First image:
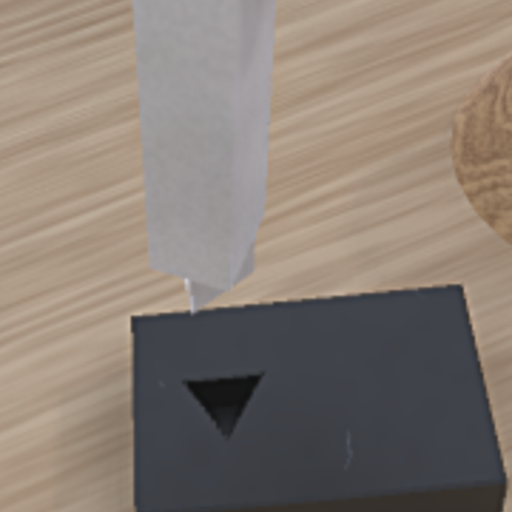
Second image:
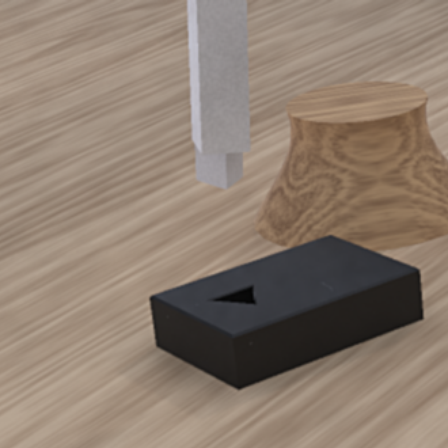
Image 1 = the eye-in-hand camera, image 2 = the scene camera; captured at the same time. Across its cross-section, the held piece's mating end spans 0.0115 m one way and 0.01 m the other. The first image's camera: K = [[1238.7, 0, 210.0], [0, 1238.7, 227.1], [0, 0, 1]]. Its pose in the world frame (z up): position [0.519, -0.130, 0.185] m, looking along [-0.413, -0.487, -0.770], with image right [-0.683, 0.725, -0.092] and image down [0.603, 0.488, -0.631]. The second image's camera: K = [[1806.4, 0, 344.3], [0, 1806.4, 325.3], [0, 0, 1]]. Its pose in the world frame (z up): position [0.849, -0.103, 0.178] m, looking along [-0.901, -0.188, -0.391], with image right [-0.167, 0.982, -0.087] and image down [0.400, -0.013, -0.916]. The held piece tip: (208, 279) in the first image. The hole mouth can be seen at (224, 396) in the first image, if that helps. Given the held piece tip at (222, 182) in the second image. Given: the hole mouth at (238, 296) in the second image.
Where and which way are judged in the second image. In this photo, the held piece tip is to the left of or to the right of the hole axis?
Left
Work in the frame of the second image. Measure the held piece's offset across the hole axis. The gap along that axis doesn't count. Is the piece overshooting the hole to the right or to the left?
left
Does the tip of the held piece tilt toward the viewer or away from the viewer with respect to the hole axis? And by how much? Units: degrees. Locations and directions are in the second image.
Toward, 2.0 deg
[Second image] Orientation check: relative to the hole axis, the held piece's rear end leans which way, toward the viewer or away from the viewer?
Away
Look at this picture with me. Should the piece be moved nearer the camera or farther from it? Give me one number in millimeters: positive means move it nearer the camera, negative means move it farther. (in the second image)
+1.6 mm
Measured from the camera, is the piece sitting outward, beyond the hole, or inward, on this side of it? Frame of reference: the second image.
Outward
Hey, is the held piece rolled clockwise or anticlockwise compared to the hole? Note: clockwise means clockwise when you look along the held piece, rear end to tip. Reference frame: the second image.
Clockwise
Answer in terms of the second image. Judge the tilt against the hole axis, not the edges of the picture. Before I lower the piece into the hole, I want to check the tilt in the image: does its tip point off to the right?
No
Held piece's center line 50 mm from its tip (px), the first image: (207, 14)
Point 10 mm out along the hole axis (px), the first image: (218, 362)
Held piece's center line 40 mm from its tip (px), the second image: (217, 16)
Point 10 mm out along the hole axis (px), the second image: (234, 258)
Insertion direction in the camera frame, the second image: [0.09, 0.92, 0.39]
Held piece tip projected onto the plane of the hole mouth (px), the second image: (235, 294)
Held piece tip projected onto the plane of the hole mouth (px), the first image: (224, 387)
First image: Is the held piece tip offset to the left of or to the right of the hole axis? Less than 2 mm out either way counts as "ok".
ok
